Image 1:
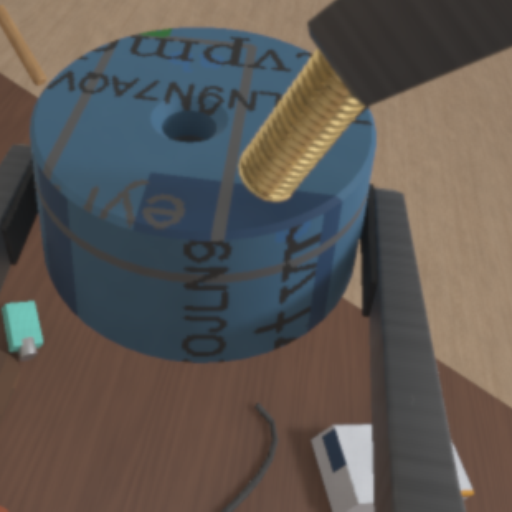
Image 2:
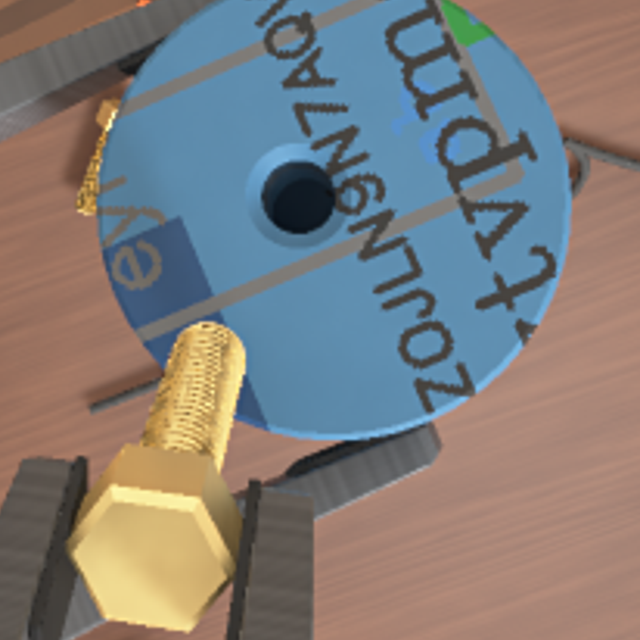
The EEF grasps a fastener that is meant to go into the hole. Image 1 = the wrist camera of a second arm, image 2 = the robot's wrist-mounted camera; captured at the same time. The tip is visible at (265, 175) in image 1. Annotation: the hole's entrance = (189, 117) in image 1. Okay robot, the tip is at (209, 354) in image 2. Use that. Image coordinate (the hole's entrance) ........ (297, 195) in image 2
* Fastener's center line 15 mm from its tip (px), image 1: (321, 103)
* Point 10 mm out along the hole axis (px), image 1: (190, 61)
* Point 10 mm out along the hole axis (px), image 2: (293, 186)
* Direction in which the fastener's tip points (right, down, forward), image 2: [0.17, -0.30, 0.94]
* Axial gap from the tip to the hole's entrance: 4.1 mm
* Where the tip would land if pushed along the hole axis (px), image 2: (213, 353)
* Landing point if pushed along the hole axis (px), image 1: (263, 199)

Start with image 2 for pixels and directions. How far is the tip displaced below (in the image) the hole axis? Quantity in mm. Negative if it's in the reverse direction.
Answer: 17.3

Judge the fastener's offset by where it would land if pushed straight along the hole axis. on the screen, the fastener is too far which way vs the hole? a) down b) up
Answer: a

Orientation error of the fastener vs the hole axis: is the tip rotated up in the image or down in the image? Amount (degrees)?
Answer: Up, 24 deg

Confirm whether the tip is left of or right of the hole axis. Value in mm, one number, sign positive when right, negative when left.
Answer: -9.5

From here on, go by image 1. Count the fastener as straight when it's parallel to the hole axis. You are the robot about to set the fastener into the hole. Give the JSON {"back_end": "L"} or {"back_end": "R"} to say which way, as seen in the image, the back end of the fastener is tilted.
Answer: {"back_end": "R"}

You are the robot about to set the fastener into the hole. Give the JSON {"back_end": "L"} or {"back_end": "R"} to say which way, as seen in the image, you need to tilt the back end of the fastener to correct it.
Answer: {"back_end": "L"}
